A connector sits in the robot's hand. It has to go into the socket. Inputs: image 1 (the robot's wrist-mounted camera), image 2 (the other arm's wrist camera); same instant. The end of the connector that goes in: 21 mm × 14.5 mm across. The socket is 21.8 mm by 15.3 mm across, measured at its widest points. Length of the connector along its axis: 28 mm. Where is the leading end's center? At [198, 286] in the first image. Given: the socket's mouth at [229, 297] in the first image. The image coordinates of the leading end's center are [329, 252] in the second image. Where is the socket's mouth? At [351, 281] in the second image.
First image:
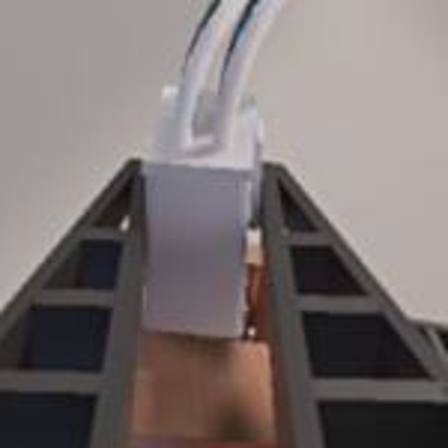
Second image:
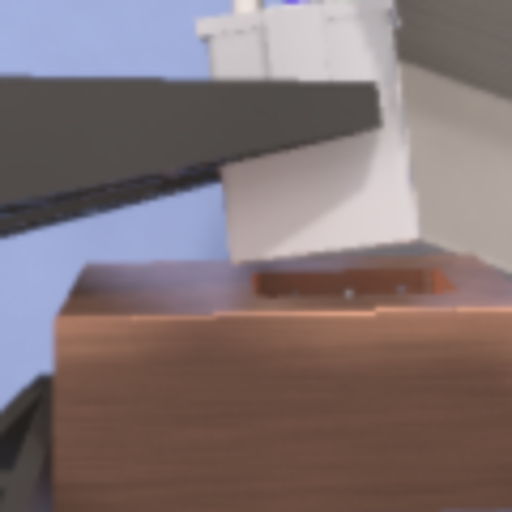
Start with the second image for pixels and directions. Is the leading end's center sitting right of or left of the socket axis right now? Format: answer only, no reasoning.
left

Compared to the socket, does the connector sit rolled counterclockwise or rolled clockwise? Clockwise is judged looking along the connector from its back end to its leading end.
clockwise

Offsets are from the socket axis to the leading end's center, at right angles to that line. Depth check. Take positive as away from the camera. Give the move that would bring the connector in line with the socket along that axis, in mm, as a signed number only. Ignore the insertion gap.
-5

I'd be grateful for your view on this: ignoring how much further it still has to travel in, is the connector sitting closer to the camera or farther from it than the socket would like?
farther

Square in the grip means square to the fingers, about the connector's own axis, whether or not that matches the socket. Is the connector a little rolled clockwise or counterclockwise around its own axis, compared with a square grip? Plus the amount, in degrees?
clockwise, 5 degrees

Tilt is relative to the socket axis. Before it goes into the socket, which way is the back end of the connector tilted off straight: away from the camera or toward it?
The back end is tilted 9° away from the camera.

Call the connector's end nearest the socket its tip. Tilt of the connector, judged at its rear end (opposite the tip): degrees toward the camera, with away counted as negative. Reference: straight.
-9°

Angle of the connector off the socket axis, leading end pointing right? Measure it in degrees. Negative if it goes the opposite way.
7

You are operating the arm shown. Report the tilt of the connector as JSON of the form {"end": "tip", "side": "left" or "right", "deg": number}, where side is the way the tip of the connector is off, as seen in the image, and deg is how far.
{"end": "tip", "side": "right", "deg": 7}

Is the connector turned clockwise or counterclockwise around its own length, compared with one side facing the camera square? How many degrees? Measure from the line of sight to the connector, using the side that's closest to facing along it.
clockwise, 5 degrees
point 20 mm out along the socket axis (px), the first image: [254, 179]
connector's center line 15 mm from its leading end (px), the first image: [201, 200]
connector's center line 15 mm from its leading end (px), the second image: [313, 122]
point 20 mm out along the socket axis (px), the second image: [349, 100]
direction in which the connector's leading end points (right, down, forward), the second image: [0.12, 0.97, -0.19]
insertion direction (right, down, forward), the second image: [0.01, 1.00, -0.03]
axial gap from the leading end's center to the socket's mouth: 2 mm
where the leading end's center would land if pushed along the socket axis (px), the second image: [329, 273]
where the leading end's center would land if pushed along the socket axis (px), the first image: [195, 300]

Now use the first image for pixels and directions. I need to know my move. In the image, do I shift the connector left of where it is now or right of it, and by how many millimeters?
Right of it, 5 mm

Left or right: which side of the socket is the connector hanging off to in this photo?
left
